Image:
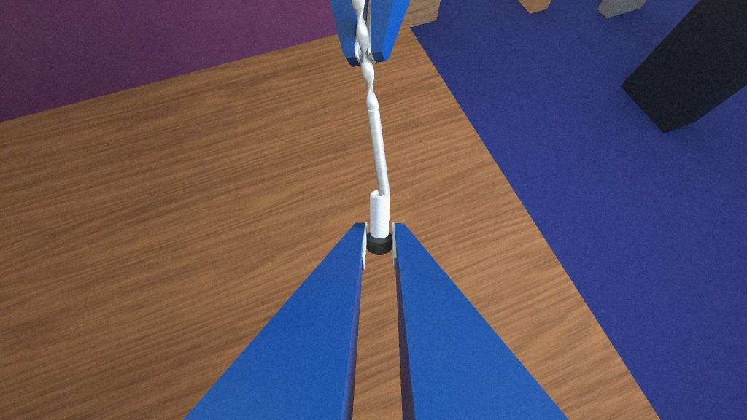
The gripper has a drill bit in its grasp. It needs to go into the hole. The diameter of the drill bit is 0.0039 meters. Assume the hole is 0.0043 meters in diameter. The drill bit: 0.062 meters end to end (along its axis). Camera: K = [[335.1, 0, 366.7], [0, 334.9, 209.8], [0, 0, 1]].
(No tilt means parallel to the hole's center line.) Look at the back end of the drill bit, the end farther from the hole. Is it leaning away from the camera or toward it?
Away

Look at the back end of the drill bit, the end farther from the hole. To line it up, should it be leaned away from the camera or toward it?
Toward it

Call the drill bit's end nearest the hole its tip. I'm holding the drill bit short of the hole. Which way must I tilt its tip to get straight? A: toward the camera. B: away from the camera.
B

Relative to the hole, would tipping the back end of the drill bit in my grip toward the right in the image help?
Yes

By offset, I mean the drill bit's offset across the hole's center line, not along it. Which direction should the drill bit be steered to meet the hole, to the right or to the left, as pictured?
It should be steered to the left.

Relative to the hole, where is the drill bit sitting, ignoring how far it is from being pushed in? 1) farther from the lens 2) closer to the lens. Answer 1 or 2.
2
